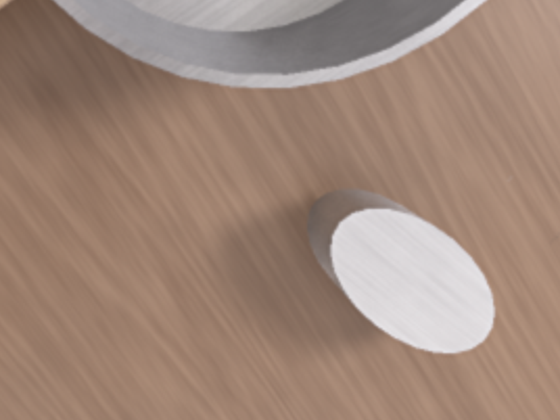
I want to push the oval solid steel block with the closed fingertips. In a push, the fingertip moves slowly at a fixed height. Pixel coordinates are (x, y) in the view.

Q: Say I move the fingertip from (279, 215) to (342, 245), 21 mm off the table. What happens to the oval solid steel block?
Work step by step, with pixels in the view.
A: In the view, it goes mostly right.
The center of mass is at (397, 268). Projected to the push's height, it's at (402, 272).
The push's line passes through the center of mass.
Pushing right, through the center of mass, slides it with almost no turn.
Answer: It slides along with almost no turn.
